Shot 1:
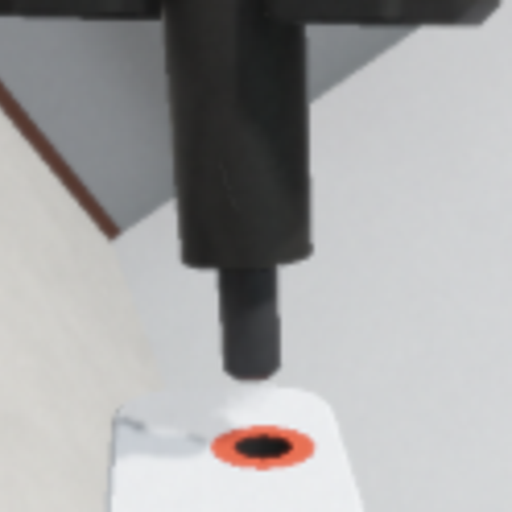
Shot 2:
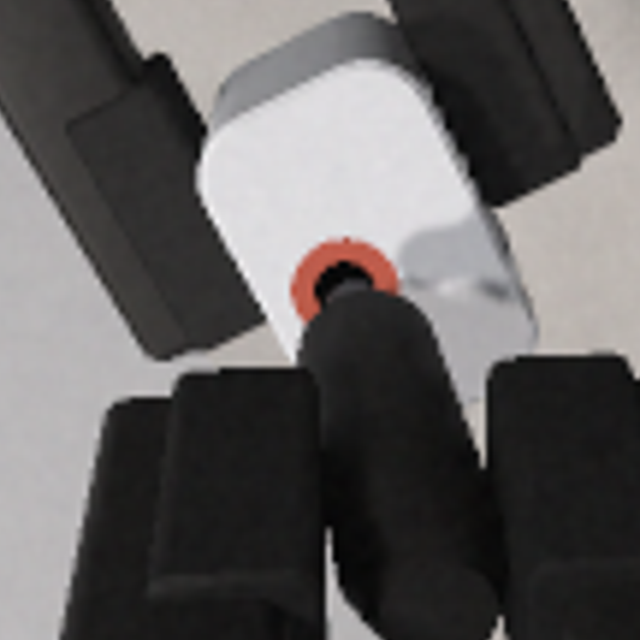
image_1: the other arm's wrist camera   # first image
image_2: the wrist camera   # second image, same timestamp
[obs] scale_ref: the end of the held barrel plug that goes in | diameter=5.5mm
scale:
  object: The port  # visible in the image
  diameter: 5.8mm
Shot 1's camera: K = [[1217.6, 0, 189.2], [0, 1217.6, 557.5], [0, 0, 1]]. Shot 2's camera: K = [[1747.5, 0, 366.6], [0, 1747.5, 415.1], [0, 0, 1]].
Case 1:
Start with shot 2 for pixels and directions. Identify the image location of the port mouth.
(345, 290)
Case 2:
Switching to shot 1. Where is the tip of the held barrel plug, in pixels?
(252, 376)
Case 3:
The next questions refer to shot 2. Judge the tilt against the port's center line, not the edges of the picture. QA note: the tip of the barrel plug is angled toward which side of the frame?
Left
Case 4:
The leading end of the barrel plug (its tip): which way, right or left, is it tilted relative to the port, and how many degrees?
Left, 4°
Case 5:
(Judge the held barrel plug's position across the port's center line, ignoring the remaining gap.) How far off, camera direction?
1 mm too close to the camera.
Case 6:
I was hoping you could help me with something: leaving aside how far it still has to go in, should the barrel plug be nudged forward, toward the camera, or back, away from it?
back
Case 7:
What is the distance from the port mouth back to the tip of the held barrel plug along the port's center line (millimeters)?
8
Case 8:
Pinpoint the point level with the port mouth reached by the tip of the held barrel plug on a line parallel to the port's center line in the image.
(352, 279)
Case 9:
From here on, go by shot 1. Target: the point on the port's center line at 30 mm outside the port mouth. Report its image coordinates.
(264, 123)
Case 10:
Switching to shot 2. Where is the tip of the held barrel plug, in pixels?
(354, 305)
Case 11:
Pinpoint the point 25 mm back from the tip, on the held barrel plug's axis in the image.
(387, 428)
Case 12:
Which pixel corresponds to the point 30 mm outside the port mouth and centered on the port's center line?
(352, 411)
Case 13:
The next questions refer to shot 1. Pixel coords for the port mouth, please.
(263, 447)
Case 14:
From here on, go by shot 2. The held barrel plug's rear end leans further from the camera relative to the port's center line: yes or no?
yes
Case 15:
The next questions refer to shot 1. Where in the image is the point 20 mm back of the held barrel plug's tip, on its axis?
(240, 151)
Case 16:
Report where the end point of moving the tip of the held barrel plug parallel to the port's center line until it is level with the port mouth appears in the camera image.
(252, 450)
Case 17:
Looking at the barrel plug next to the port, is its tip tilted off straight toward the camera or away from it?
Its tip is tilted off toward the camera.
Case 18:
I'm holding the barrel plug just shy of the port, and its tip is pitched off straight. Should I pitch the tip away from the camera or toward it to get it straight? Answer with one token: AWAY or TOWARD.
AWAY
